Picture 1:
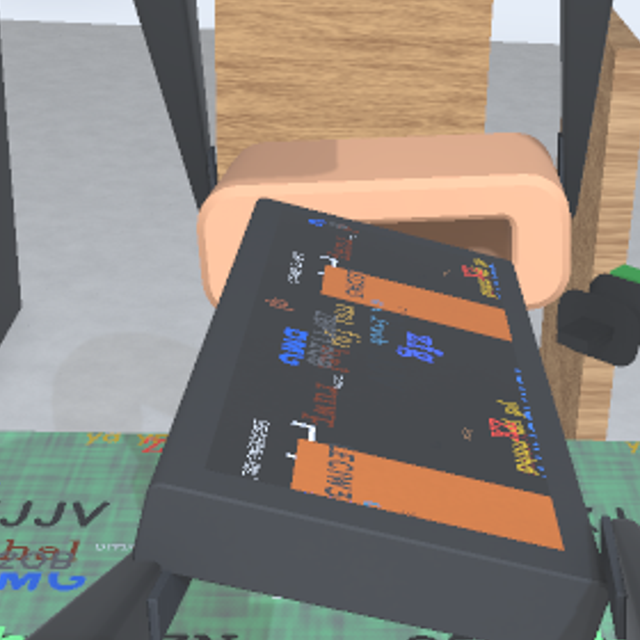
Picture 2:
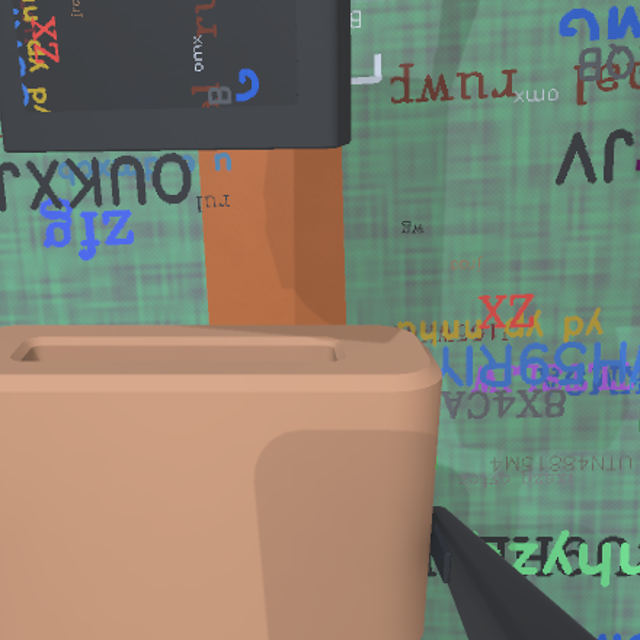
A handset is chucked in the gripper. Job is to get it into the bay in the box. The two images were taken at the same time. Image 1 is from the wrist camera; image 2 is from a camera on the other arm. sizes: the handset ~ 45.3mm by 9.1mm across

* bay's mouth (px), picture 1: [393, 248]
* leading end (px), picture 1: [381, 253]
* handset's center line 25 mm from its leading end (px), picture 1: [380, 299]
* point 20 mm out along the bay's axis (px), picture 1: [389, 278]
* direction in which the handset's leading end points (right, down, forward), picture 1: [-0.06, -0.32, 0.95]
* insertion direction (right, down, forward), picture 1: [-0.02, -0.31, 0.95]
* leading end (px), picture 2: [172, 148]
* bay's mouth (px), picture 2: [180, 348]
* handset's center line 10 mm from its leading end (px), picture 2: [166, 65]
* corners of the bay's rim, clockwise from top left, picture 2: [32, 338], [333, 338], [339, 359], [15, 359]
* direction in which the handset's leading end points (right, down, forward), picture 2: [0.04, 0.95, 0.31]
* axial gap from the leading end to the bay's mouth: 29 mm
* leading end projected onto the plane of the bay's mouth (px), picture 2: [179, 364]
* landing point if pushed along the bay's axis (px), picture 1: [388, 211]
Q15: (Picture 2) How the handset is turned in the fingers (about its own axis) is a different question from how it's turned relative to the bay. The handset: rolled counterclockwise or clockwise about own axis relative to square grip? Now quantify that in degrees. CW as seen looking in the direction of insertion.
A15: clockwise, 17.0°
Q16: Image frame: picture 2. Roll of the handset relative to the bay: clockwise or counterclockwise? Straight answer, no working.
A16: clockwise
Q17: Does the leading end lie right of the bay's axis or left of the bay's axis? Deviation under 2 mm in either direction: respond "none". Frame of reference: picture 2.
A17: none
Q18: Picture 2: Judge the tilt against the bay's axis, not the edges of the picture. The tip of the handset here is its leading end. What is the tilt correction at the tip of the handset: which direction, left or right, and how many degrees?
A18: Left, 2.0°
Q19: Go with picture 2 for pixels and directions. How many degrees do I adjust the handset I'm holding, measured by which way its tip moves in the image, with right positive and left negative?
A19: -2.0°
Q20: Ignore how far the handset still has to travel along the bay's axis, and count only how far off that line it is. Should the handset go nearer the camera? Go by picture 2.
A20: No
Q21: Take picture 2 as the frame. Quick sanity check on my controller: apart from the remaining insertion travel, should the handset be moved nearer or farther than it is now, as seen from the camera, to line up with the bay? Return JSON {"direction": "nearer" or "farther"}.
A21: {"direction": "farther"}
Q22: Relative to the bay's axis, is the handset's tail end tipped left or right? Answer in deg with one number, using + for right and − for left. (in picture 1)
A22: 2.1
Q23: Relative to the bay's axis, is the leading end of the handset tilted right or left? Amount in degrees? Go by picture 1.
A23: left, 2.1°
